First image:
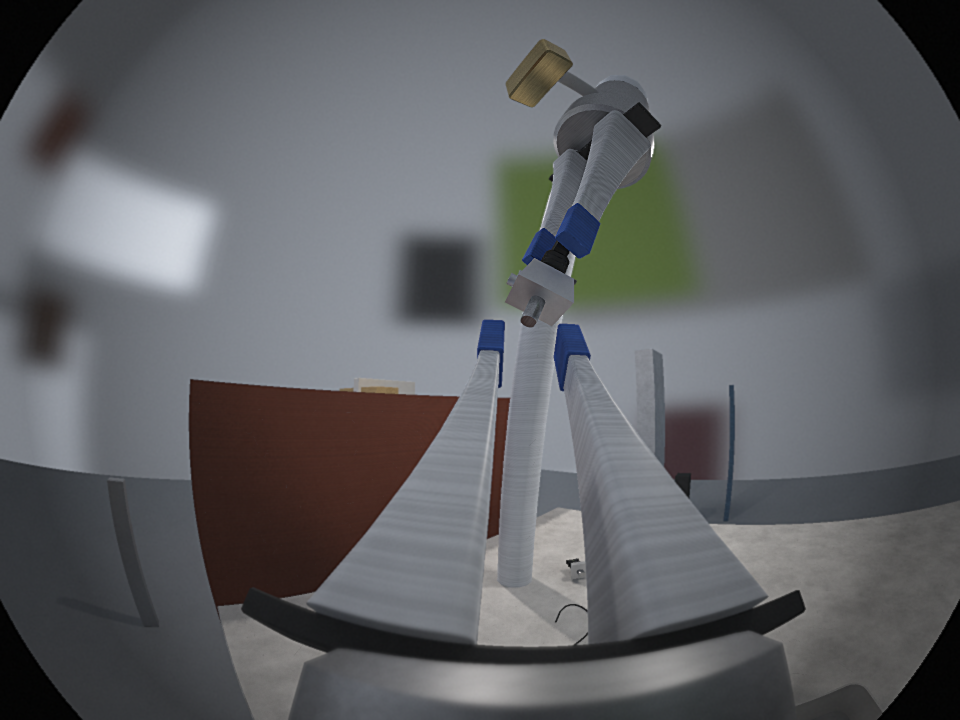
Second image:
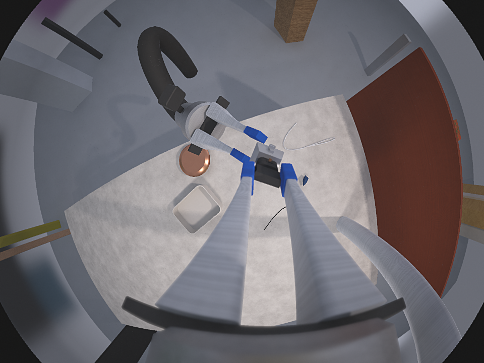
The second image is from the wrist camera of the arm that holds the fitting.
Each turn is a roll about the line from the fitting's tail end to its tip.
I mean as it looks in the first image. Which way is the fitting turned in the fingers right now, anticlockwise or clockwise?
anticlockwise
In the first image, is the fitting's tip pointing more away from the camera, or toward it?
toward
